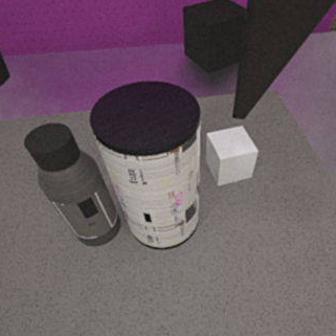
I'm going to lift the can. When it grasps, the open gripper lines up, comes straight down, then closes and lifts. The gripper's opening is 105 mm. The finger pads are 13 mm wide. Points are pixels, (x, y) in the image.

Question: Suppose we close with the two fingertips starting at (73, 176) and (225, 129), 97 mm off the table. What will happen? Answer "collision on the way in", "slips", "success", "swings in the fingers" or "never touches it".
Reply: success
